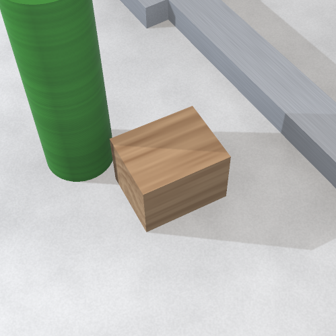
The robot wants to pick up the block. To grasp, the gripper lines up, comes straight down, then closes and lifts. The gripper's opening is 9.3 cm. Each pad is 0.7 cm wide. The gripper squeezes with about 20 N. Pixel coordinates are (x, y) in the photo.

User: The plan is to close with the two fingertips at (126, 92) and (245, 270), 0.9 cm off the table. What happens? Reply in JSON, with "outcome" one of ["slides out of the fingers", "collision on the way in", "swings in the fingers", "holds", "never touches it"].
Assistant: {"outcome": "holds"}
